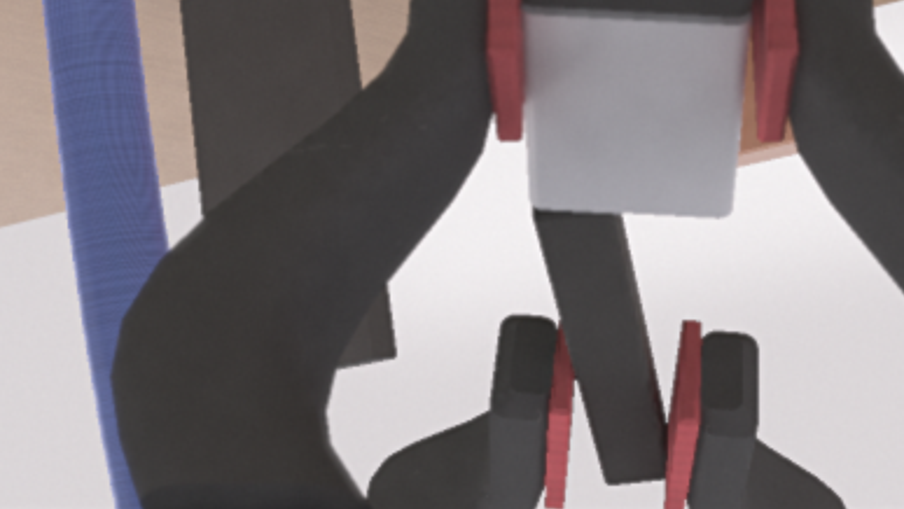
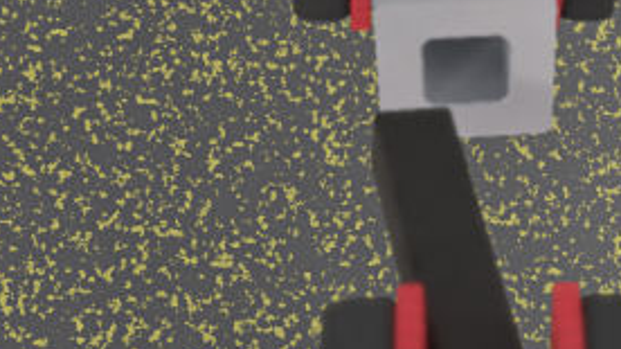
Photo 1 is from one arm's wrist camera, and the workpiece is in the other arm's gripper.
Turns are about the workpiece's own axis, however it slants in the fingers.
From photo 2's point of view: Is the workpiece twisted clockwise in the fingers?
yes
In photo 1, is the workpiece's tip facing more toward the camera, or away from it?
toward
